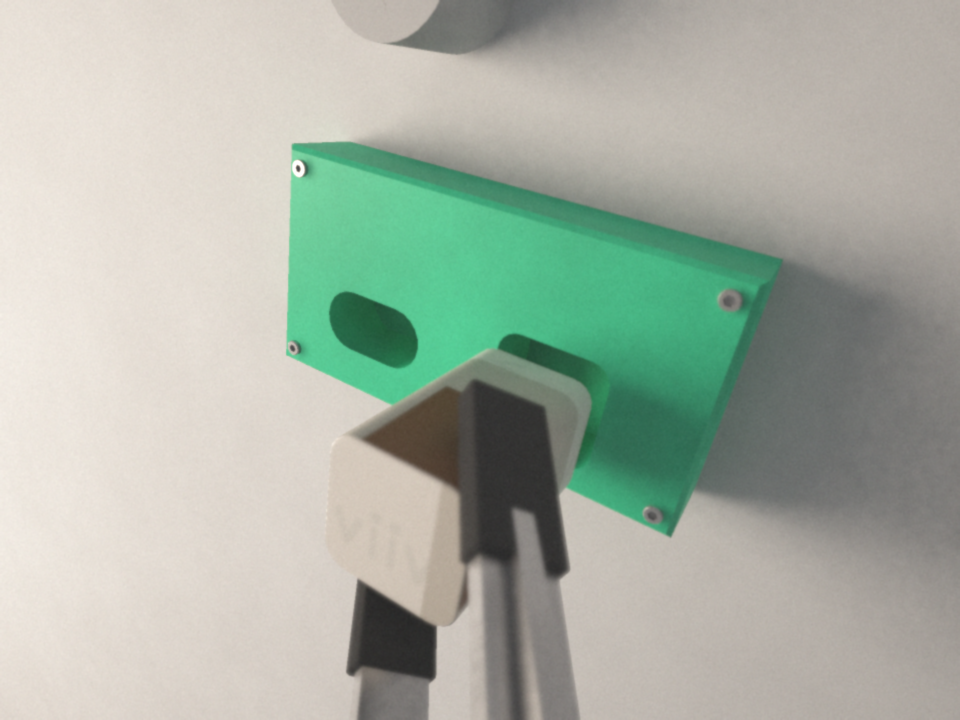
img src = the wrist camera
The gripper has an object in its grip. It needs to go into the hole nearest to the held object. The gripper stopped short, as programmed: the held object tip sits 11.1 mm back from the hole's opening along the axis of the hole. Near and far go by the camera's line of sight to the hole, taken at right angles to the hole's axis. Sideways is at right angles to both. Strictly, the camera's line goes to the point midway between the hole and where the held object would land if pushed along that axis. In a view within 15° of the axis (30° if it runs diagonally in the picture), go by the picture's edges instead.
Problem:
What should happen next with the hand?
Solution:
It's lined up and straight, so slide it straight in.

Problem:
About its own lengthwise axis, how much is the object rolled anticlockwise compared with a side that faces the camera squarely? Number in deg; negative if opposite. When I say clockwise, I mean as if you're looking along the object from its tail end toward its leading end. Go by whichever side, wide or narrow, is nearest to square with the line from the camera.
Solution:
31

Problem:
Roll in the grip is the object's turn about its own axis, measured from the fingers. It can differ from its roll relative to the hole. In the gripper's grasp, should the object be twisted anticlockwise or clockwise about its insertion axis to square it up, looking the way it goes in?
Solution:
Clockwise

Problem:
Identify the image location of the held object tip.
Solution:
[523, 419]

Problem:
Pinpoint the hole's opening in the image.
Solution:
[543, 402]

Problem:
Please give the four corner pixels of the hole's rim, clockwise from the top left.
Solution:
[501, 327], [615, 370], [584, 476], [481, 429]

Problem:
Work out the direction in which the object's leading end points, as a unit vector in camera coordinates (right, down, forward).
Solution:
[0.50, -0.31, 0.81]

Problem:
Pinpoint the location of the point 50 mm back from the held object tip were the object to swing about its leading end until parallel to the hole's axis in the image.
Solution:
[393, 530]

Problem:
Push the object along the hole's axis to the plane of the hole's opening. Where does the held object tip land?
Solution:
[543, 402]

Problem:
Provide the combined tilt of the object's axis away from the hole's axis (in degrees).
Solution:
0°
